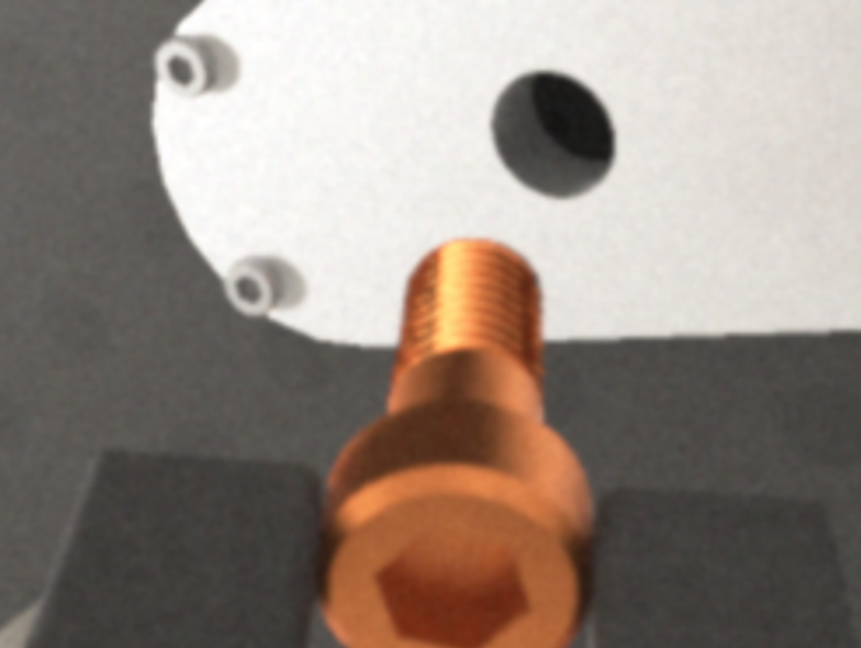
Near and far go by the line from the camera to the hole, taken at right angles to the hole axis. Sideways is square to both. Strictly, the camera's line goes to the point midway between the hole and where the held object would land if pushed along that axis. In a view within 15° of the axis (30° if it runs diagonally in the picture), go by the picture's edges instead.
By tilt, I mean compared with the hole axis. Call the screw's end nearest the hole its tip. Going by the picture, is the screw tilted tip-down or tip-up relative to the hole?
tip-up

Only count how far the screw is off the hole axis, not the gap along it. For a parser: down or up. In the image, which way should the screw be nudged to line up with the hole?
up

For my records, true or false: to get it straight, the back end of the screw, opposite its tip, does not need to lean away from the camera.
False

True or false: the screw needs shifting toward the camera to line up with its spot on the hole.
False

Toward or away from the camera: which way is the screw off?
Toward the camera

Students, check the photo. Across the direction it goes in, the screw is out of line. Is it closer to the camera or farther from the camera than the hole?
Closer
